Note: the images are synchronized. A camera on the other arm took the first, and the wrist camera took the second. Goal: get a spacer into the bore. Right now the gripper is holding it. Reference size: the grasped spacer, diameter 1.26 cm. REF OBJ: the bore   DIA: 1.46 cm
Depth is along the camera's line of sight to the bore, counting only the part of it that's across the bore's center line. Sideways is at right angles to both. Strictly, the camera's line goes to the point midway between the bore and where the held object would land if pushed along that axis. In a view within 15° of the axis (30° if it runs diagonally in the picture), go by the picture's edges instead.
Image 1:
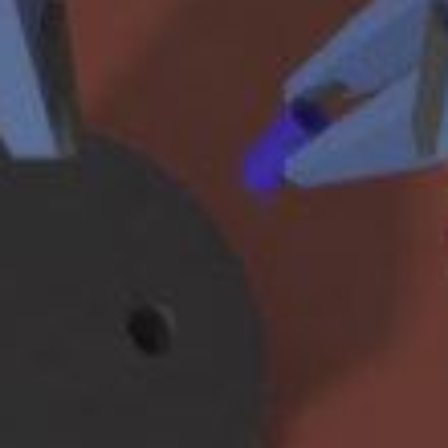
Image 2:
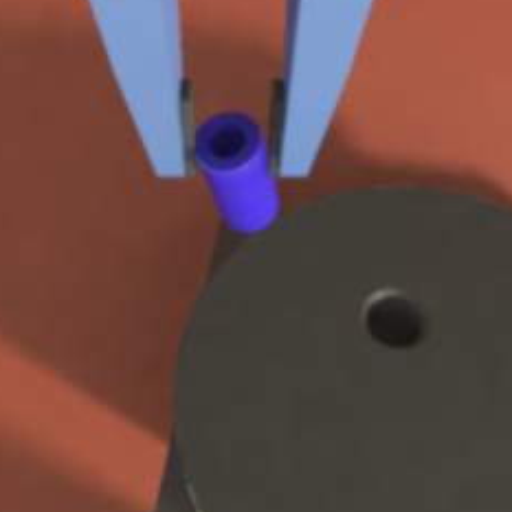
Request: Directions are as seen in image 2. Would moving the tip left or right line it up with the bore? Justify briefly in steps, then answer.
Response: Tip at [249, 204], bore at [395, 319]
Gap along the axis ≈ 34.0 mm
Pushed straight in, it lands at [247, 282]
Its miss has a component of 153.2 px left
Scale that way ≈ 3.93 px/mm
Offset = 153.2 / 3.93 = 39.0 mm
So: right

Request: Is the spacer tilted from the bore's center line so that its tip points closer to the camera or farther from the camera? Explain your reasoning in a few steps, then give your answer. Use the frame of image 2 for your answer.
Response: Tip at [249, 204]
20 mm back along its center line: [233, 159]
If it were straight, that would be at [250, 141]
The difference has a component of 19.0 px closer to the camera
At about 4.21 px/mm, that's 19.0 / 4.21 = 4.5 mm
Its rear end leans asin(4.5 / 20) = 13° that way, so its tip points farther from the camera
So: farther

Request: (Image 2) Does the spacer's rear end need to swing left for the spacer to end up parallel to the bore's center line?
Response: no

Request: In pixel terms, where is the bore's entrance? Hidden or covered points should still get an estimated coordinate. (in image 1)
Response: [151, 328]

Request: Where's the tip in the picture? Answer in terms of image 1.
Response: [259, 174]

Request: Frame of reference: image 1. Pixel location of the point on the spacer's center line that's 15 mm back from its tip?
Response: [287, 143]

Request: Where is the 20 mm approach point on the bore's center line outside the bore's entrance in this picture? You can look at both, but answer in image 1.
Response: [195, 308]

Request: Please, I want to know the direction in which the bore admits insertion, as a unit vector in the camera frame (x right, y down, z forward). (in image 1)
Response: [-0.64, 0.24, 0.73]

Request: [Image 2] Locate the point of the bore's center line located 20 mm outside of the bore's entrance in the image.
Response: [414, 280]

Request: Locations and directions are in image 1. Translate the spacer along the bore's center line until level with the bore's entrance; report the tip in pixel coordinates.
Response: [185, 216]
